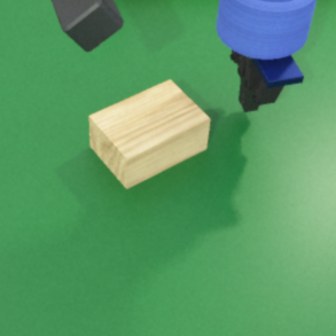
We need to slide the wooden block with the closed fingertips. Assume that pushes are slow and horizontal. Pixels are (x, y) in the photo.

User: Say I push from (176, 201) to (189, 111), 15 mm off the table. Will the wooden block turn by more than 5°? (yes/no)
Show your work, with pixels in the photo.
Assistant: In the photo, it goes mostly up.
The center of mass is at (149, 132).
The push's line passes right of the center of mass.
Pushing up, right of the center of mass, turns it counterclockwise.
Answer: yes
